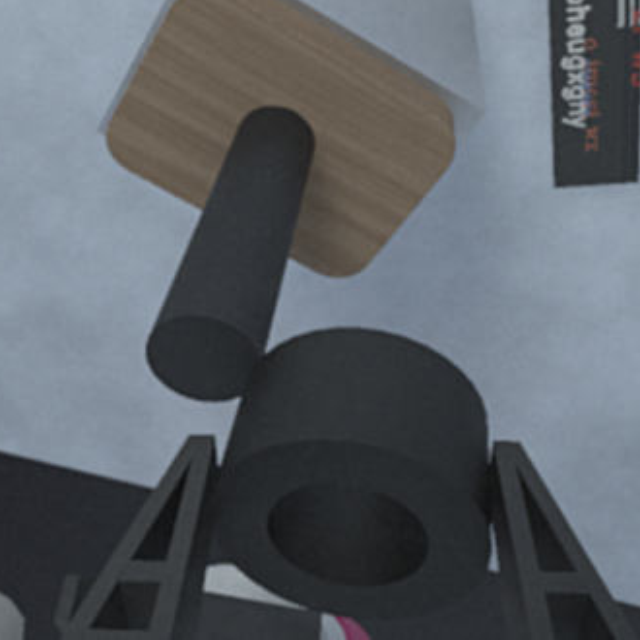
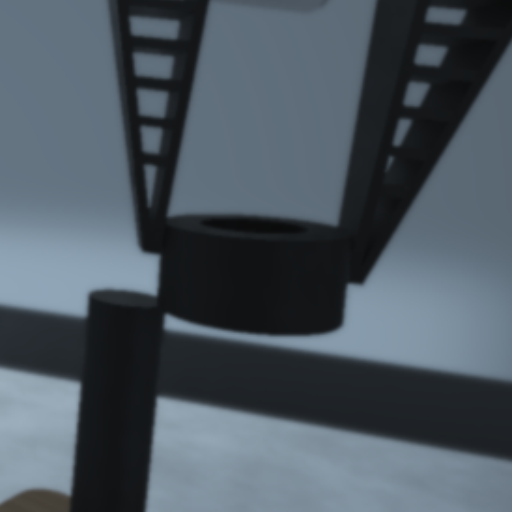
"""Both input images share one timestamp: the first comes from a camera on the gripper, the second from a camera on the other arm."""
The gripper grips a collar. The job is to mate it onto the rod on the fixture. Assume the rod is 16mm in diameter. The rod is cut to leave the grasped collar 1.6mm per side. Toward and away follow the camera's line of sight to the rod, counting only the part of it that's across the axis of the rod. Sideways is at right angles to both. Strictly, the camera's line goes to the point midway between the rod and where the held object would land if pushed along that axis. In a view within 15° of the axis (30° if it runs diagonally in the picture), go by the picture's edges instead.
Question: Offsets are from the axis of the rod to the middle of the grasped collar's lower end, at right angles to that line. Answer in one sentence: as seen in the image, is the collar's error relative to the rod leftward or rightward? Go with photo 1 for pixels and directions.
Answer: Its error is rightward.
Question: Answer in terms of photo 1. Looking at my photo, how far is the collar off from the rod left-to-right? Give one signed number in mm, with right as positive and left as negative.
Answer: +22.8 mm
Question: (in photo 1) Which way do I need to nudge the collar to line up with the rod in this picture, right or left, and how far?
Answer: Left, 22.8 mm
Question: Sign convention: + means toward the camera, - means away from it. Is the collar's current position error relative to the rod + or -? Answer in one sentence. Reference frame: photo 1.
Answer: The error is -.
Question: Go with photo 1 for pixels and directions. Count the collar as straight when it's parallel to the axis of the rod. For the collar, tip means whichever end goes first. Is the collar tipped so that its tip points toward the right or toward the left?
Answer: Its tip points toward the right.
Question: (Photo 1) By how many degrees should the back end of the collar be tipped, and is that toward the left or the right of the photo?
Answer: 2°, toward the right.
